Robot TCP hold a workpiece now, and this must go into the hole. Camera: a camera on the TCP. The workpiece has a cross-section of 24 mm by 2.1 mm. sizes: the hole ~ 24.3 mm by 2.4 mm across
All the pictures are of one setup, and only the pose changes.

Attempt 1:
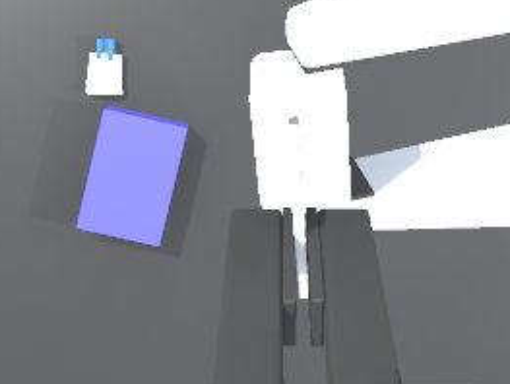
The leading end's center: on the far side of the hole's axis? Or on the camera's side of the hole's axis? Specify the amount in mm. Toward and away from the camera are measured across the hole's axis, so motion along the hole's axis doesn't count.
0.0 mm
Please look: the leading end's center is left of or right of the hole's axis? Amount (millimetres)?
0.0 mm
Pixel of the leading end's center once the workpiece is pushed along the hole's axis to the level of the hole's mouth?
(296, 160)

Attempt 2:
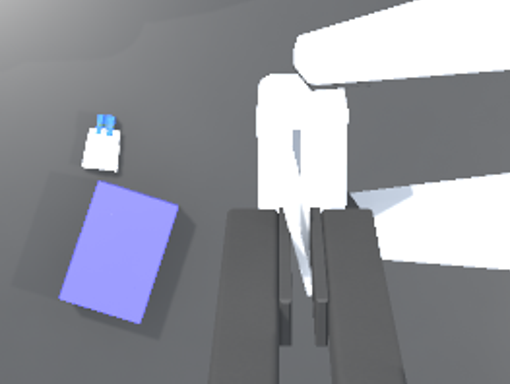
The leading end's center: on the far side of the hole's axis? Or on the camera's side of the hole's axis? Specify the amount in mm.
Camera's side, 4.5 mm
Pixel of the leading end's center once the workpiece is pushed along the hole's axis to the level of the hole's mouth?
(295, 158)

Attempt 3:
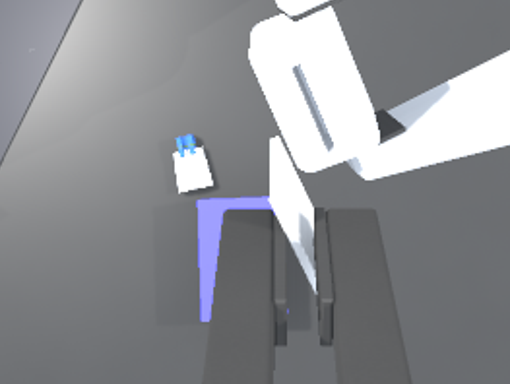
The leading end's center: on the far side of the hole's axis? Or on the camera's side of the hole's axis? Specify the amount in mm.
Far side, 13.0 mm
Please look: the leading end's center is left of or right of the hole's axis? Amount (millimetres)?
Left, 5.6 mm
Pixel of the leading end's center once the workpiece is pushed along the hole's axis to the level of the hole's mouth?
(294, 159)

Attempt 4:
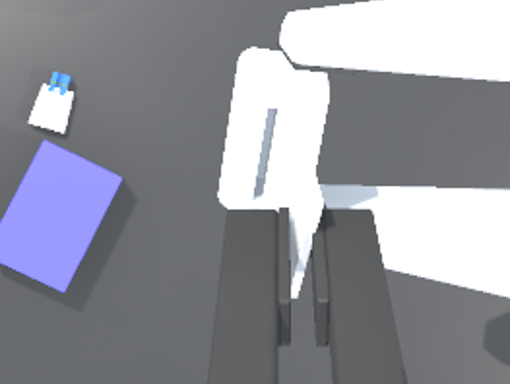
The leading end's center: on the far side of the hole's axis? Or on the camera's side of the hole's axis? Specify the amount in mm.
Far side, 2.6 mm
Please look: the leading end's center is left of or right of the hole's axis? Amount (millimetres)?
Right, 5.4 mm
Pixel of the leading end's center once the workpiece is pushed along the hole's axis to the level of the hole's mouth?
(287, 165)

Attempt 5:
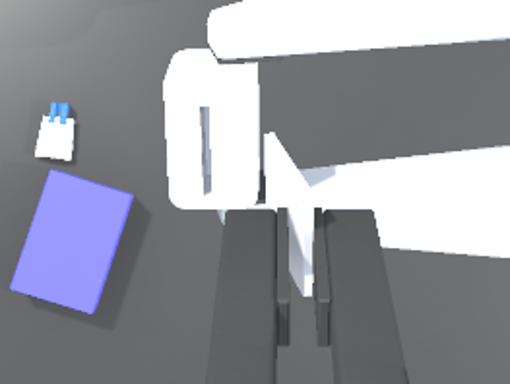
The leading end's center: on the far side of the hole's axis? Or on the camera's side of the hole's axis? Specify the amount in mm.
Far side, 1.0 mm
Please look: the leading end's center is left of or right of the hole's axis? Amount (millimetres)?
Right, 15.8 mm
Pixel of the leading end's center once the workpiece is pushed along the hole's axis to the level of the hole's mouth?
(269, 162)

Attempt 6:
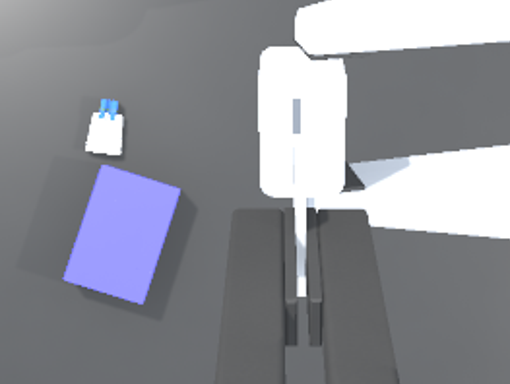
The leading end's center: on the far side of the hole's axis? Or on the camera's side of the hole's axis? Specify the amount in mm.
0.0 mm
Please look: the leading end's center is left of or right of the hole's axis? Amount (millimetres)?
0.0 mm
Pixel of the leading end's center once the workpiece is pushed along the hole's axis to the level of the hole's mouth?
(296, 142)

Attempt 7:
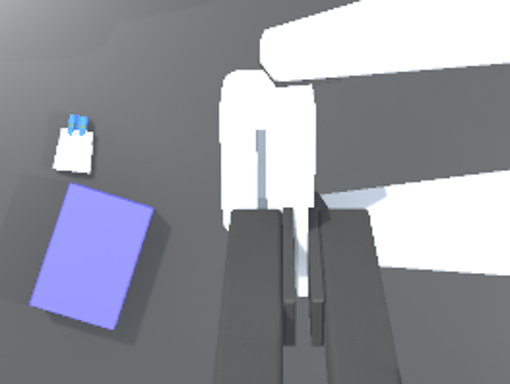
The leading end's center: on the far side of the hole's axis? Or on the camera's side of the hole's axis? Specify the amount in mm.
Far side, 0.4 mm
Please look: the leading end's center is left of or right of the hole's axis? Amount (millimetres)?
Right, 7.0 mm
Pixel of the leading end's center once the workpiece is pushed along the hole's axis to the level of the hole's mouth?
(291, 177)
